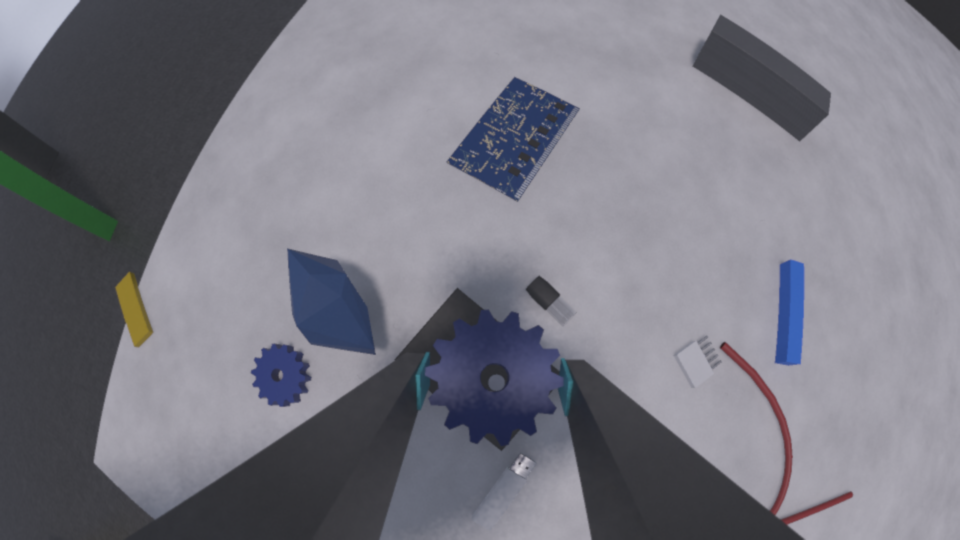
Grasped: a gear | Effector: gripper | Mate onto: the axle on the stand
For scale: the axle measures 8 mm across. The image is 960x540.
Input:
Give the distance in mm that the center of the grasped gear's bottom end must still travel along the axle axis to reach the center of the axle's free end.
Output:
Can't tell exactly from nearly end-on: roughly 62 to 83 mm. A side view would help.
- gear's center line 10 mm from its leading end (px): (494, 377)
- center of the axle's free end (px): (496, 382)
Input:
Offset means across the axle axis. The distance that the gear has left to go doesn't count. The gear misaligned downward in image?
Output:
No
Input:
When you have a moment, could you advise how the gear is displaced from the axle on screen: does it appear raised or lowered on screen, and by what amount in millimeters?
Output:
Raised, 2 mm
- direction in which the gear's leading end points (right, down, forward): [0.00, 0.26, 0.96]
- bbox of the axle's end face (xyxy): [488, 374, 504, 390]
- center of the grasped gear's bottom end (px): (493, 377)
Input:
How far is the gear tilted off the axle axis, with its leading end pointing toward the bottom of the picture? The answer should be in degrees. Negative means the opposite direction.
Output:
0
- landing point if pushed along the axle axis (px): (493, 378)
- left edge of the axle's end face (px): (488, 382)
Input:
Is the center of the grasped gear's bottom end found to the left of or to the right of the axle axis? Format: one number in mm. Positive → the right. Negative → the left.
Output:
-2
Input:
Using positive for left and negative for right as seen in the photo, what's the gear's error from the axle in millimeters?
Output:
+2 mm
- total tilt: 1°
